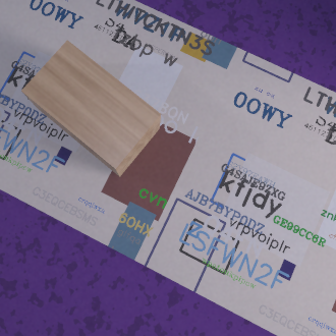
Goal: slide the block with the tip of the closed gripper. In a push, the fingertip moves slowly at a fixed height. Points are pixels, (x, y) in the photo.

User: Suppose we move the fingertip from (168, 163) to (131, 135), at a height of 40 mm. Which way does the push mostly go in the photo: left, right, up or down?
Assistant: left

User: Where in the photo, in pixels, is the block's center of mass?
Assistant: (94, 111)

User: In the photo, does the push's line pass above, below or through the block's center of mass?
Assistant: Through it

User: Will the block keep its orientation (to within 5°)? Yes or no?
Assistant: Yes
